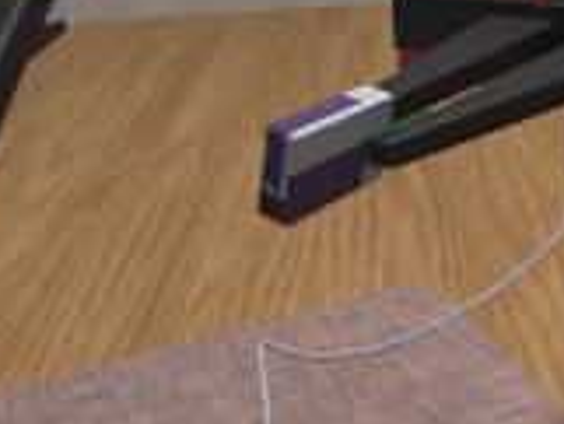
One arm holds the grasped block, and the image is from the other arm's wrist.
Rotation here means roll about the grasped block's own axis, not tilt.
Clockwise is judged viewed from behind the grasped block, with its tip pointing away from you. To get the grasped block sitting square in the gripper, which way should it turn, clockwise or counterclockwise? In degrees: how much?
10.8° clockwise
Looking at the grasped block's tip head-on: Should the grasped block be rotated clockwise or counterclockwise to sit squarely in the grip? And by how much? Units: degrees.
10.8° counterclockwise
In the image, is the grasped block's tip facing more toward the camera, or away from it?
toward
